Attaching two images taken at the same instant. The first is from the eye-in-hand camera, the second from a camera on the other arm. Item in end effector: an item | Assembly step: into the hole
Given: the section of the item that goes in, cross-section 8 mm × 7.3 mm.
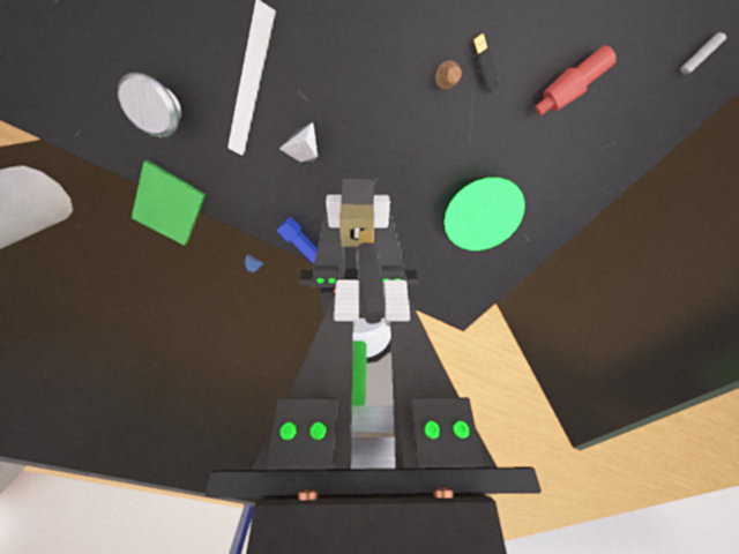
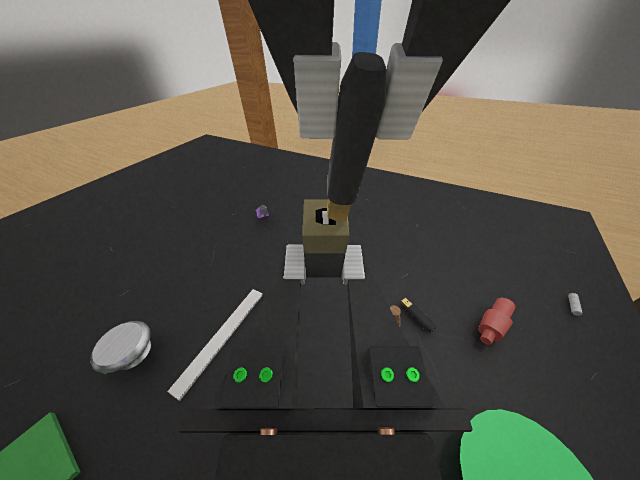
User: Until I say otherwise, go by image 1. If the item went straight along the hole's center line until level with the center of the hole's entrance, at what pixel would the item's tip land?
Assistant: x=365, y=233
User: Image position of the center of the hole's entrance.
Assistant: x=357, y=234
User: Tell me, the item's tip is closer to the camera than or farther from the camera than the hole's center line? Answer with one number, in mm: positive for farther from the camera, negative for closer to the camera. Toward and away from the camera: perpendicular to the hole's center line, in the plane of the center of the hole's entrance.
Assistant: -0.3
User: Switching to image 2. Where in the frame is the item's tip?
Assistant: x=336, y=212
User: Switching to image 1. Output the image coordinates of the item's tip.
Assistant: x=365, y=236
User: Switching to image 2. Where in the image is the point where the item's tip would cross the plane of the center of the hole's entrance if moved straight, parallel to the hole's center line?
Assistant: x=336, y=215
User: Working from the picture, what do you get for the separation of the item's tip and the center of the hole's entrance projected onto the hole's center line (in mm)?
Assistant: 1.8 mm
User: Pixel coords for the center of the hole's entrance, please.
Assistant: x=325, y=216
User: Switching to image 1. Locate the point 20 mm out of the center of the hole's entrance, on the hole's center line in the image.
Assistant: x=356, y=261
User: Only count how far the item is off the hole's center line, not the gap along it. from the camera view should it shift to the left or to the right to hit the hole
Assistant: to the left
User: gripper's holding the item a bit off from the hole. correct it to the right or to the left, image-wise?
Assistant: to the left
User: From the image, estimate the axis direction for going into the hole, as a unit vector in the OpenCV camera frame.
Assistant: [-0.01, -0.76, 0.64]
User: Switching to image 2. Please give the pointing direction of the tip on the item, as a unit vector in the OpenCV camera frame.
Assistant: [-0.08, 0.54, 0.83]
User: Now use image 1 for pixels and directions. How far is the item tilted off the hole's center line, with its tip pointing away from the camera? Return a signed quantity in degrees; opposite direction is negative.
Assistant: 0
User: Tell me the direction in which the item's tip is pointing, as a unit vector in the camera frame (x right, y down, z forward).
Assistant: [-0.08, -0.76, 0.64]
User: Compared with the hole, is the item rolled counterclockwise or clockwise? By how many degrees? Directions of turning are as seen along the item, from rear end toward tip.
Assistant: 0°
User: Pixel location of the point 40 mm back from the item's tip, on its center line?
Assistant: x=371, y=298
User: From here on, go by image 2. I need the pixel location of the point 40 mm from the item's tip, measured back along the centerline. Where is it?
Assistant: x=359, y=107
